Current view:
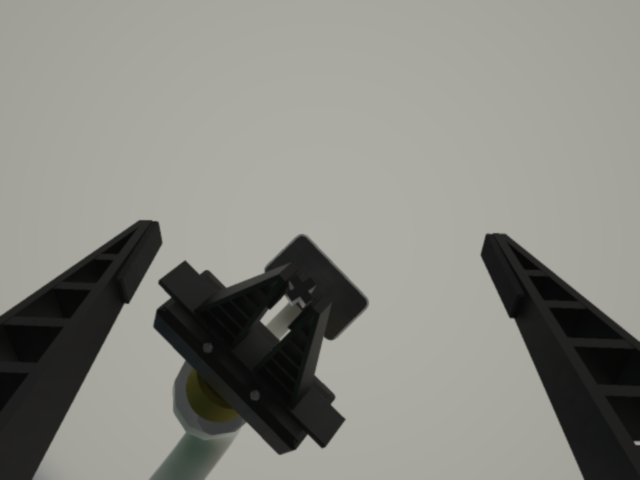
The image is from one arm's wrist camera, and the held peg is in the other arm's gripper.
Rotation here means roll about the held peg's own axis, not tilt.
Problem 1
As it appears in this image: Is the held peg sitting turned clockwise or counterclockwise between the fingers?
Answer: Clockwise
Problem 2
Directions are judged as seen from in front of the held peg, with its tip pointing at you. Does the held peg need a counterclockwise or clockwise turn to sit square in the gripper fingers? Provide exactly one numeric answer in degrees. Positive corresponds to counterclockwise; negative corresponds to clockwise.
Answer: 12
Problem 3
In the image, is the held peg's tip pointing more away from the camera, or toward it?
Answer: Toward
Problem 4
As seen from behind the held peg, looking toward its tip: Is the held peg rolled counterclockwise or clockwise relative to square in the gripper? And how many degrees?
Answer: Counterclockwise, 12°
